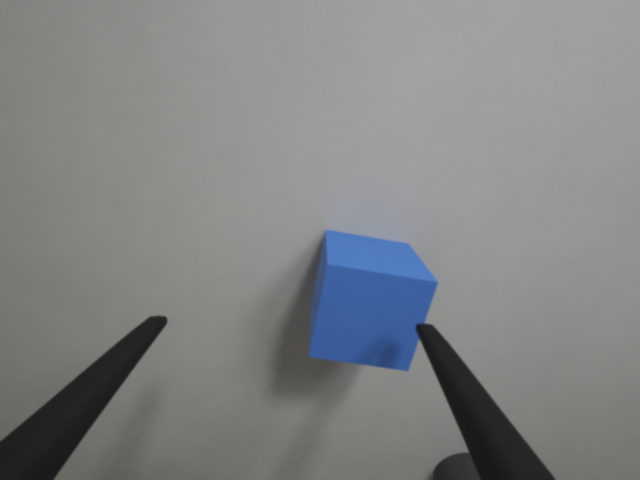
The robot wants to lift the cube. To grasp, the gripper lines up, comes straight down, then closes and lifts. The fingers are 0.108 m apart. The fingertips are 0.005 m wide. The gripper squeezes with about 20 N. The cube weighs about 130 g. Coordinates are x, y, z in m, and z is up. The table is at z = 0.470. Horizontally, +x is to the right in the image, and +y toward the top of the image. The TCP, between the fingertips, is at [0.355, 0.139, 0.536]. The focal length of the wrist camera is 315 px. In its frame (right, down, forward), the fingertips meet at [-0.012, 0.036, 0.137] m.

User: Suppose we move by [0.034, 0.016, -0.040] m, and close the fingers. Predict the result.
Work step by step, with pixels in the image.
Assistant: Open fingertips: [261, 252] and [461, 258]
Their height above the table: 0.026 m
Way in: clear.
The fingers overlap it by 0.026 m from their tips.
Width at the pads: 0.052 m
Once gripped, the pads press on it head-on.
Weight: about 130 g
Center of mass: [363, 294], 0.025 m horizontally from the middle of where it's gripped
The pads can hold that.
Answer: It's held firmly, and lifts cleanly.

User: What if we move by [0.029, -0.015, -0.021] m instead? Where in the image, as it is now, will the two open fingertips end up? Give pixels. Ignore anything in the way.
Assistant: [247, 321] and [458, 327]

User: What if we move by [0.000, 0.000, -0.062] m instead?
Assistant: [213, 262] and [387, 267]
